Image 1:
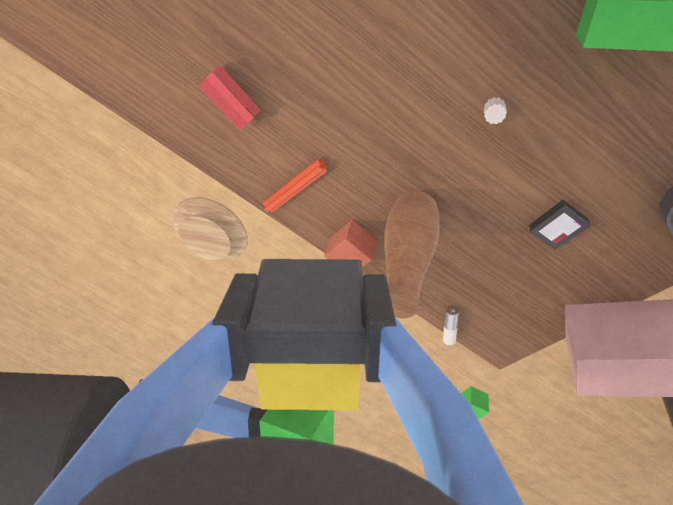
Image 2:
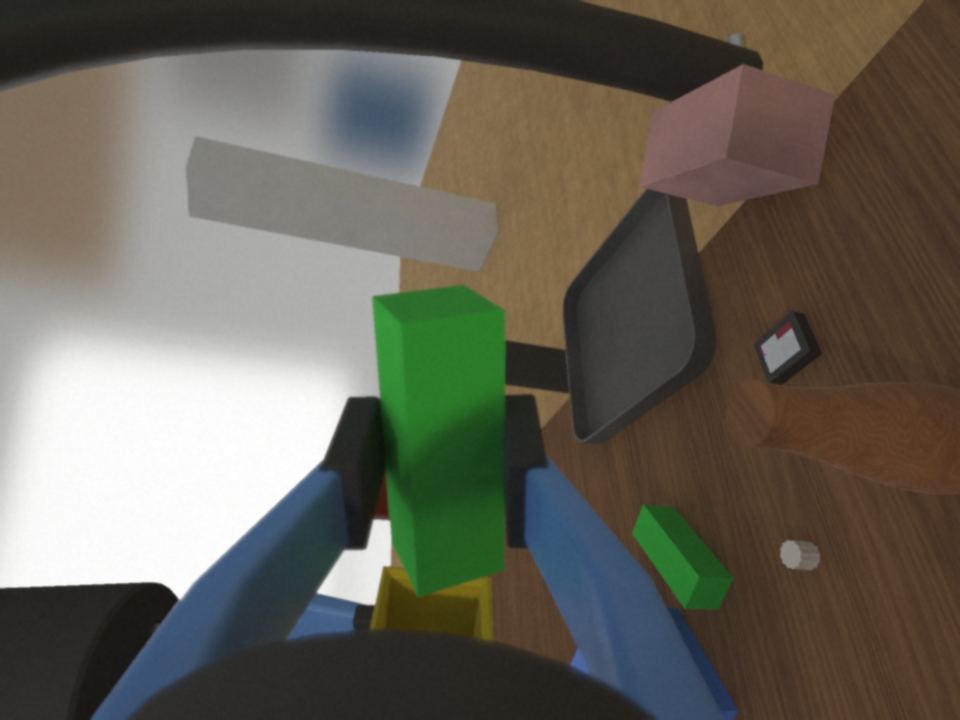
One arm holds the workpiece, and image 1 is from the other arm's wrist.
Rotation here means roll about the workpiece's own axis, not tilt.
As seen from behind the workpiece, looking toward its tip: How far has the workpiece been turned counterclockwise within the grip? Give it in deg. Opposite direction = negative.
23
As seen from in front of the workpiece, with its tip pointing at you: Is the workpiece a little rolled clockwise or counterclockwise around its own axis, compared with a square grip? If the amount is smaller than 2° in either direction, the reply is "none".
clockwise
